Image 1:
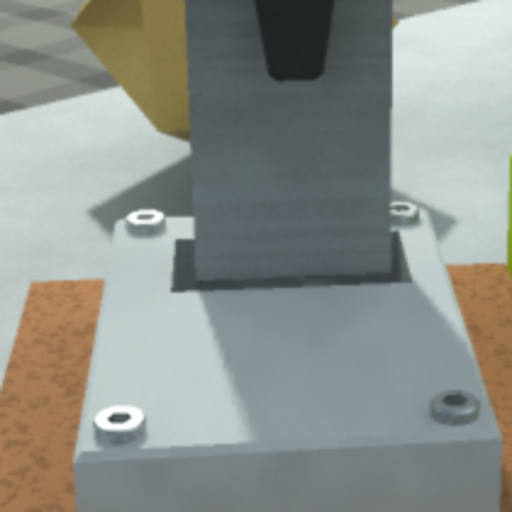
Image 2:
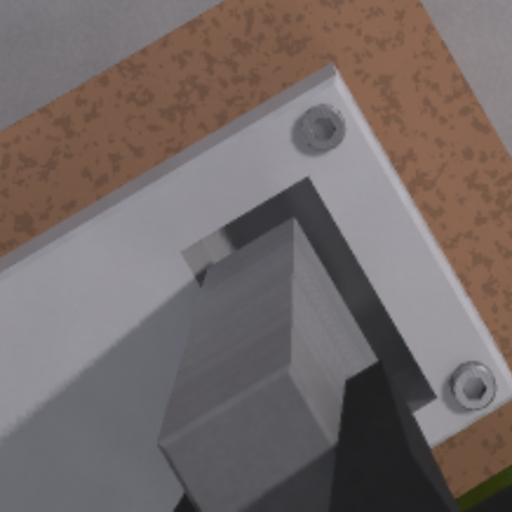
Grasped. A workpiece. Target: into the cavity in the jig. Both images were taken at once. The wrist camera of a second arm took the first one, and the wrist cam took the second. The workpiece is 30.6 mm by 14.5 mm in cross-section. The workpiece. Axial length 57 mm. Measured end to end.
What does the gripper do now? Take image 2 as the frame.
It's lined up and straight, so guide it straight in.
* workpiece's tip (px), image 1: [292, 261]
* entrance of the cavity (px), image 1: [290, 260]
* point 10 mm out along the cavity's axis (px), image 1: [289, 203]
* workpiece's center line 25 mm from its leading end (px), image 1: [290, 115]
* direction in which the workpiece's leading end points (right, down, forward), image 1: [-0.02, 0.94, 0.33]
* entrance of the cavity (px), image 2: [309, 325]
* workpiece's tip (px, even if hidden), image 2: [304, 331]
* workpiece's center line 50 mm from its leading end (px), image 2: [306, 507]
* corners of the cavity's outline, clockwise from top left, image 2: [180, 251], [308, 175], [437, 398], [310, 475]
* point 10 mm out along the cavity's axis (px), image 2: [310, 350]
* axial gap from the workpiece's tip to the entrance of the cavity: 0 mm
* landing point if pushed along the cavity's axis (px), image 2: [304, 331]
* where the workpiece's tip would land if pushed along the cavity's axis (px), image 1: [292, 262]
